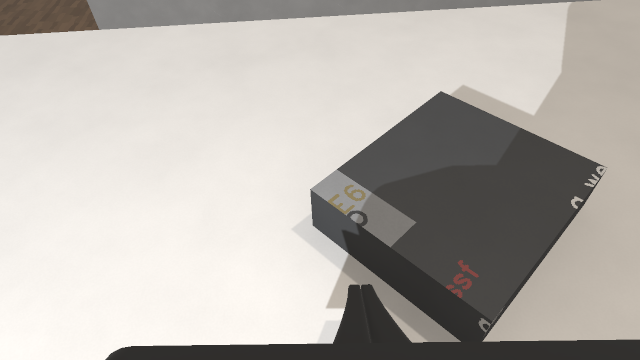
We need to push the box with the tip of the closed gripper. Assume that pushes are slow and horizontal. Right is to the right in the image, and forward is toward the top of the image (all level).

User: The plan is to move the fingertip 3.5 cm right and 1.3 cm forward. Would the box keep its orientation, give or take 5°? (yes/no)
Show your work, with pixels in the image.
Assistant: The push goes from (360, 307) to (455, 273).
In the image, it goes mostly right.
The center of mass is at (454, 197). Projected to the push's height, it's at (455, 193).
The push's line passes below the center of mass.
Pushing right, below the center of mass, turns it counterclockwise.
Answer: no

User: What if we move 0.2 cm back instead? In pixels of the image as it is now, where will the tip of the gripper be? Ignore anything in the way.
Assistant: (361, 313)
